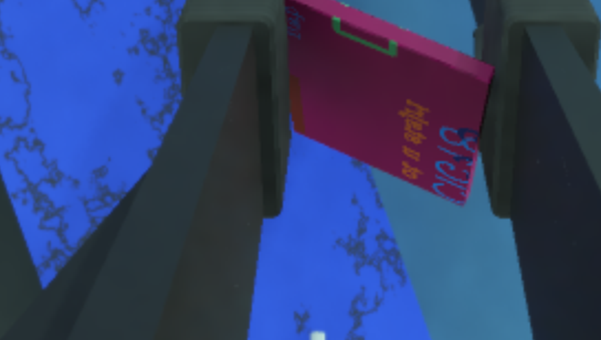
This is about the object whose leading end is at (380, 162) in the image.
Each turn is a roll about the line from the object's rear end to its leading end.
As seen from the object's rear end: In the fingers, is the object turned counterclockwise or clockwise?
clockwise

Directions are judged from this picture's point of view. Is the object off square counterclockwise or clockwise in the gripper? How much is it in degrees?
26° clockwise

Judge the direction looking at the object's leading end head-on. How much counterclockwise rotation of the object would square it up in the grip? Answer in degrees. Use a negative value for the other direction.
-26

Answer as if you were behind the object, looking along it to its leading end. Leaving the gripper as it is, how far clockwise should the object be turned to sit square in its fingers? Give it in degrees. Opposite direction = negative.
-26

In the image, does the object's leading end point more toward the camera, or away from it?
away
